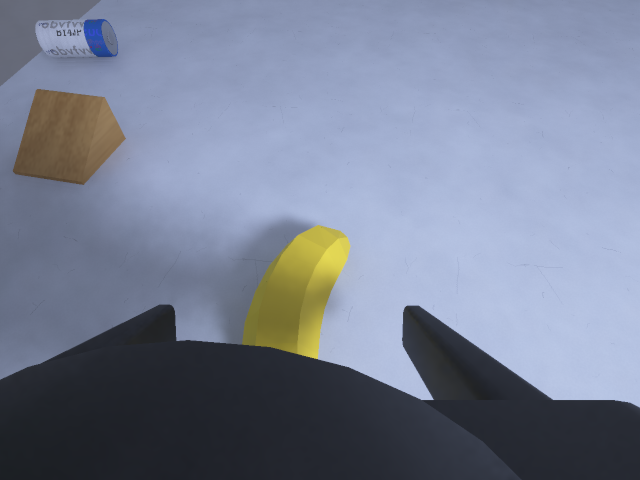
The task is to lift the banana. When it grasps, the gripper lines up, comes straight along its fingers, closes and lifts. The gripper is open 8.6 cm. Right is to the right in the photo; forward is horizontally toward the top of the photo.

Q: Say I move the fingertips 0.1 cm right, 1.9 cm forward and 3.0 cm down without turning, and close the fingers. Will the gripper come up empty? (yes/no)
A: no

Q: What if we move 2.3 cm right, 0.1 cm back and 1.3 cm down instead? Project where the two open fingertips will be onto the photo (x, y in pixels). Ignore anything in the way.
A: [243, 340] and [453, 341]
